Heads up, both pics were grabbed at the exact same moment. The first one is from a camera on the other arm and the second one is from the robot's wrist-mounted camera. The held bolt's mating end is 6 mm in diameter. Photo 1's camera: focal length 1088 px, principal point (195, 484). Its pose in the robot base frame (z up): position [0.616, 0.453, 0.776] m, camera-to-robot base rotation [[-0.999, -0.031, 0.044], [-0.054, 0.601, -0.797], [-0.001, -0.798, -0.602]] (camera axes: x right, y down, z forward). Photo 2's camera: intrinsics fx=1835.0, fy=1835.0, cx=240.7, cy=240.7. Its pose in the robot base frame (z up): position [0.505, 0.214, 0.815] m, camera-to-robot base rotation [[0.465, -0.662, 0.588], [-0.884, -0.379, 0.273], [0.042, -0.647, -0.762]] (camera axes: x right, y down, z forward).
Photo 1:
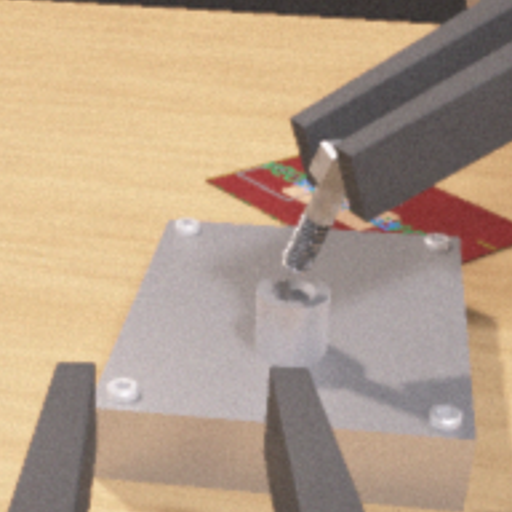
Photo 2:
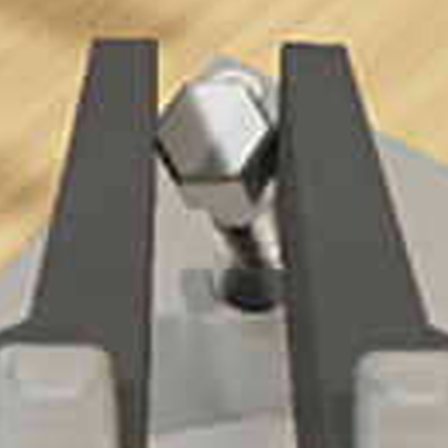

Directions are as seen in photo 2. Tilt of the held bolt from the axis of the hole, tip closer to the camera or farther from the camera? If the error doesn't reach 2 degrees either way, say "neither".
farther

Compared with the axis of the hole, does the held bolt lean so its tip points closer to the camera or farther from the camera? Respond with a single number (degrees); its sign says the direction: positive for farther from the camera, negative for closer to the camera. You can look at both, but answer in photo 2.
18.1

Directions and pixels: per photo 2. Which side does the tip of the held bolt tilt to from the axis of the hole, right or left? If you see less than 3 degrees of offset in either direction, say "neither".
right

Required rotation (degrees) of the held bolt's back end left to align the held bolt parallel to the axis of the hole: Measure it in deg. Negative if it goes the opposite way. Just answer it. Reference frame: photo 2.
-10.4
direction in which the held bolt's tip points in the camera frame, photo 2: [0.16, 0.39, 0.91]
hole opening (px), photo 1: (293, 291)
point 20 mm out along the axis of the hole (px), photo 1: (299, 192)
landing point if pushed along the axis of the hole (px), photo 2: (253, 278)
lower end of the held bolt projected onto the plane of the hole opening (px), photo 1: (293, 291)
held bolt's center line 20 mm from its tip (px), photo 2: (219, 151)

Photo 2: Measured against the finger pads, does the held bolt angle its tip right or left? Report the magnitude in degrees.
right, 11.7 degrees
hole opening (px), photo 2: (254, 278)
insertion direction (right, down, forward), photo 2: [-0.04, 0.65, 0.76]
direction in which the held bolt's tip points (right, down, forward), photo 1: [-0.35, 0.71, 0.61]
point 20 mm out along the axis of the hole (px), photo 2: (264, 134)
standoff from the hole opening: 5 mm
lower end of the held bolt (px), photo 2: (256, 242)
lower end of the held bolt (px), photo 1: (295, 265)
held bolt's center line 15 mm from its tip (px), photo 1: (328, 197)
